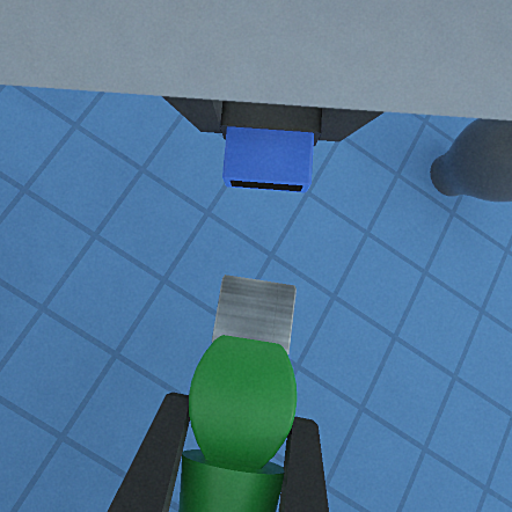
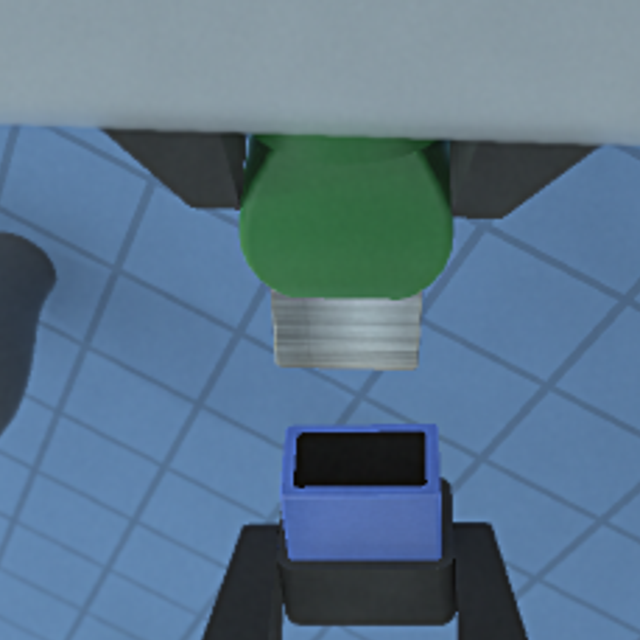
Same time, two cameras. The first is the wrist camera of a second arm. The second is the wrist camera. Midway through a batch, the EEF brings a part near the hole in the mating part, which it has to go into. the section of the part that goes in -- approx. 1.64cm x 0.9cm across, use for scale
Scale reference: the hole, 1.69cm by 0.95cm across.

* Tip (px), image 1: (259, 282)
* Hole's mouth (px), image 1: (266, 186)
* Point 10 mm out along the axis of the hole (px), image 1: (263, 228)
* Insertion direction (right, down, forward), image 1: [0.08, -0.98, 0.20]
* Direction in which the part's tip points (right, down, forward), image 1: [0.15, -0.93, 0.33]
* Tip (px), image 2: (347, 340)
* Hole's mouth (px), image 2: (360, 458)
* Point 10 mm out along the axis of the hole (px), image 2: (355, 402)
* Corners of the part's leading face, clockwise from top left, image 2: (283, 310), (414, 313), (414, 370), (278, 367)
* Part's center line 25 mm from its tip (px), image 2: (347, 183)
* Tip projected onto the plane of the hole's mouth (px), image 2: (359, 471)
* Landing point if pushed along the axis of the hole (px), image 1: (266, 184)

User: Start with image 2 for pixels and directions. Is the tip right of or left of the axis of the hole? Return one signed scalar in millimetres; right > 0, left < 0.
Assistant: 0

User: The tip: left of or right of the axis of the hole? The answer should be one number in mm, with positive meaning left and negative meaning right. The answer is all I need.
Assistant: 0

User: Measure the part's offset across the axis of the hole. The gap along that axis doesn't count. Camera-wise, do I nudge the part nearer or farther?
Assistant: farther

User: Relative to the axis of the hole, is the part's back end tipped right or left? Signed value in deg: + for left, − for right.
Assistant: -3

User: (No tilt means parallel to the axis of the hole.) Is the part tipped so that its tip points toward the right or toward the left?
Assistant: Its tip points toward the left.

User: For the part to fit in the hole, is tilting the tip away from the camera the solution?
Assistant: No

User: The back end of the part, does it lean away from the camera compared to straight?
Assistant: No

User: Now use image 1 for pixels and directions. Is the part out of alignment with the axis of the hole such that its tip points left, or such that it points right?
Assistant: Right
